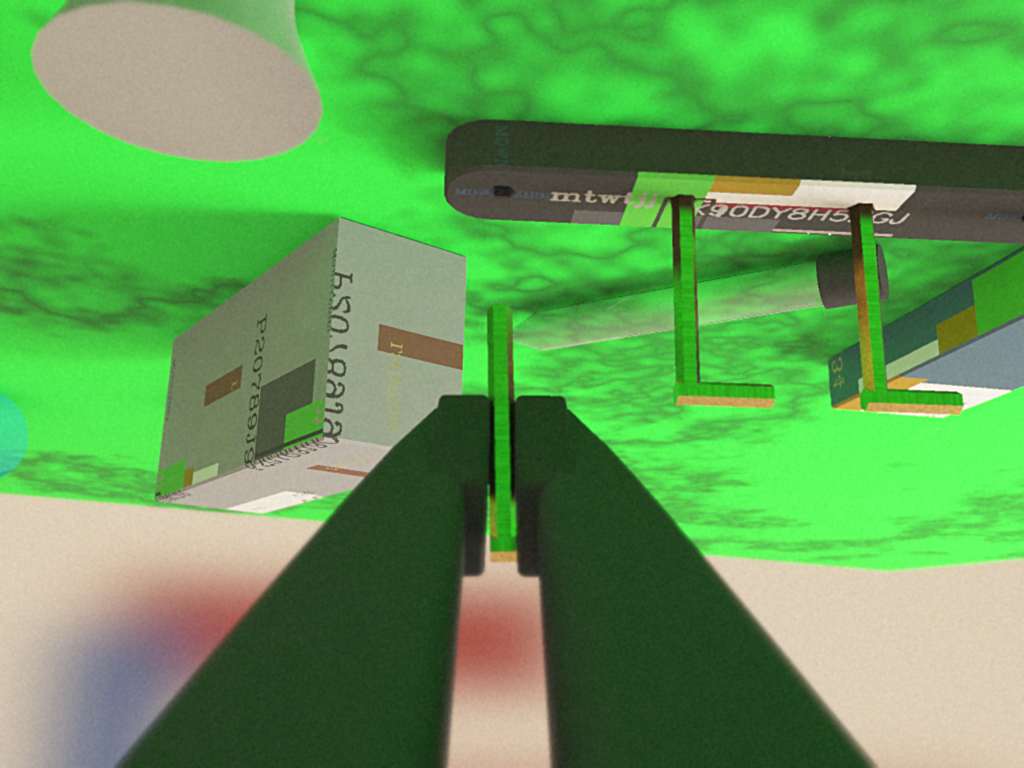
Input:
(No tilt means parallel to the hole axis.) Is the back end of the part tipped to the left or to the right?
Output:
right

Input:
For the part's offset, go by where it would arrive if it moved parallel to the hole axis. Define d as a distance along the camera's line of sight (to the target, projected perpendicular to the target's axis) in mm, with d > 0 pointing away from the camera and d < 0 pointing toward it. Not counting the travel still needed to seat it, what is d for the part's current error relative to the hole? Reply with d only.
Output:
-4.2

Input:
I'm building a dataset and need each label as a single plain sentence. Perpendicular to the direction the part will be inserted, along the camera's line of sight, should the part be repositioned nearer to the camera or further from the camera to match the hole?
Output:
It should be repositioned further from the camera.

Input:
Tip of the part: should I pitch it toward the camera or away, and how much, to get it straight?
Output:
Toward, 9°
